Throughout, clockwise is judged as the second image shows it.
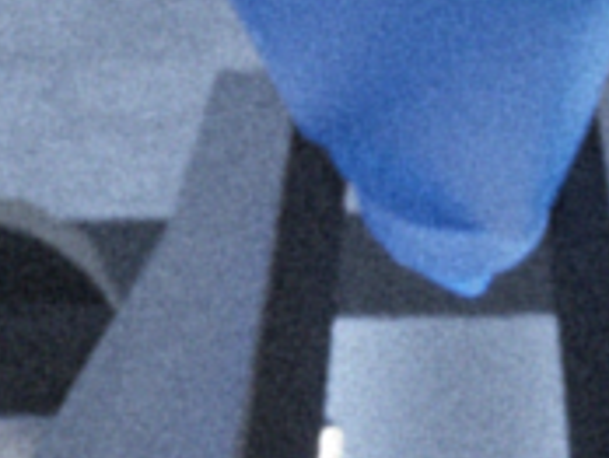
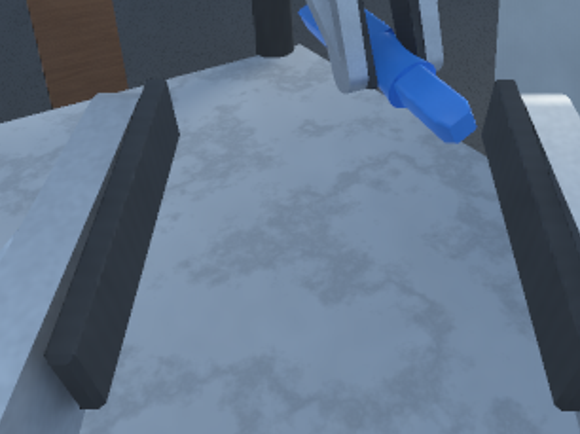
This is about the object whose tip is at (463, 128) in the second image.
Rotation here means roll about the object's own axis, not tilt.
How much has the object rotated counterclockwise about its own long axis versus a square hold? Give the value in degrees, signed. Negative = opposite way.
27
